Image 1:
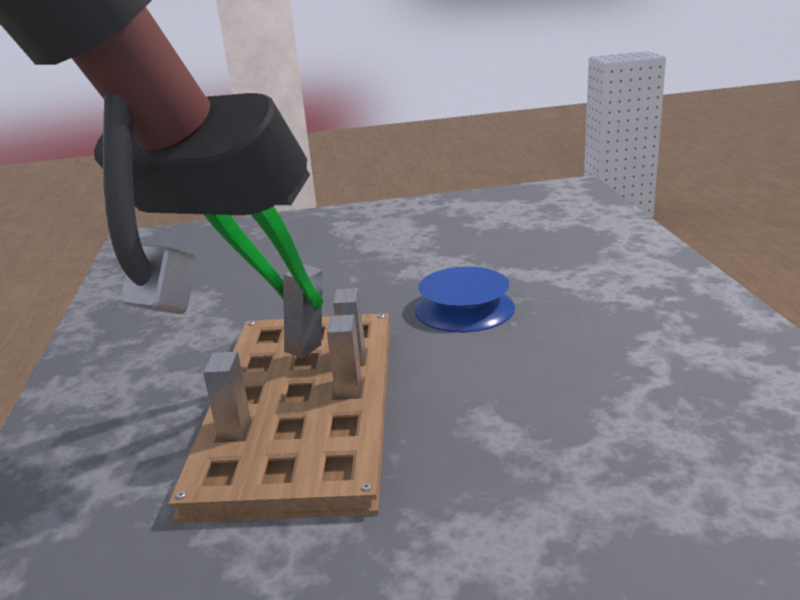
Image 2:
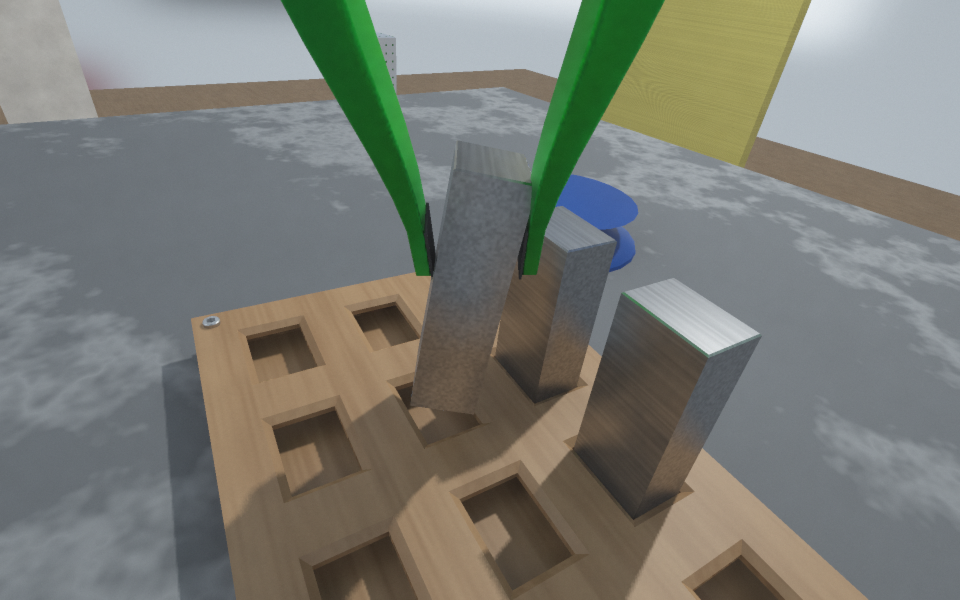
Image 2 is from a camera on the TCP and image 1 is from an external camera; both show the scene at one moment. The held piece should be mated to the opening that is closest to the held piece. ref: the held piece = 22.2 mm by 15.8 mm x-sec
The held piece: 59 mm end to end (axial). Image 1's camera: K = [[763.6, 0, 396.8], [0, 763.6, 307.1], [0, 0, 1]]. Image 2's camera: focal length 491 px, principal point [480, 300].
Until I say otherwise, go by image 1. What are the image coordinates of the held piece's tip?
[302, 349]
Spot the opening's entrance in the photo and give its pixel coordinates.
[305, 359]
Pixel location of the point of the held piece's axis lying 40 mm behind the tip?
[303, 297]
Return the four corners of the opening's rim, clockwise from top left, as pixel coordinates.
[296, 352], [319, 350], [315, 367], [291, 368]
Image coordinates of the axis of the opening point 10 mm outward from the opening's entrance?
[303, 347]
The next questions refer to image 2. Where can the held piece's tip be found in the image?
[443, 381]
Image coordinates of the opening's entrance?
[437, 400]
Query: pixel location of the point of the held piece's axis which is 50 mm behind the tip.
[483, 202]
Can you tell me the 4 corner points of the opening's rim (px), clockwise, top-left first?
[394, 383], [445, 367], [483, 419], [428, 440]
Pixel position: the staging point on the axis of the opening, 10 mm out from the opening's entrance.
[439, 374]
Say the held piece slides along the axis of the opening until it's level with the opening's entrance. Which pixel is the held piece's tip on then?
[441, 408]
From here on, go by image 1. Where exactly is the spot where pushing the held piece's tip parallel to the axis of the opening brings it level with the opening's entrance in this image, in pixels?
[304, 361]
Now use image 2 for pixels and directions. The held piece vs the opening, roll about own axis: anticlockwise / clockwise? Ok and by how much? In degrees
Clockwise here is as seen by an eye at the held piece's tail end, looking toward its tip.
Clockwise, 29.1°
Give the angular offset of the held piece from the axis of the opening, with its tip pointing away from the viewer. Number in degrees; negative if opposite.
-3.5
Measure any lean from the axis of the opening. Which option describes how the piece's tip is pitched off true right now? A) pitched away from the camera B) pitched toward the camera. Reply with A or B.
B
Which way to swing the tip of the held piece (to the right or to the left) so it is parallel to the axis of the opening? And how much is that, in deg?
Right, 6.8°
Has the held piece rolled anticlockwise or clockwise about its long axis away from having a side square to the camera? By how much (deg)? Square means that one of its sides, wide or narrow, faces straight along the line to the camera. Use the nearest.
Anticlockwise, 6.0°
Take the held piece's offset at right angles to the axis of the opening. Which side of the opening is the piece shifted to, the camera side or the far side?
The camera side, 3 mm.
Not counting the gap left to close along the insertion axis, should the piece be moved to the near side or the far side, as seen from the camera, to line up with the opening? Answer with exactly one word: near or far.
far
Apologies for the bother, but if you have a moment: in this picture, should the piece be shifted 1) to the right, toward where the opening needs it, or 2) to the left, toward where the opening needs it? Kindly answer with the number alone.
2
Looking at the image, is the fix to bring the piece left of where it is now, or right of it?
The fix is to bring it left.
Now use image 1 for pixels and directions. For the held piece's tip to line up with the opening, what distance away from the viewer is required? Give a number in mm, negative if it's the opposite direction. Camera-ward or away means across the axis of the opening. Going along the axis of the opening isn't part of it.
3
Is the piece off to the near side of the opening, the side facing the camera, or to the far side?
near
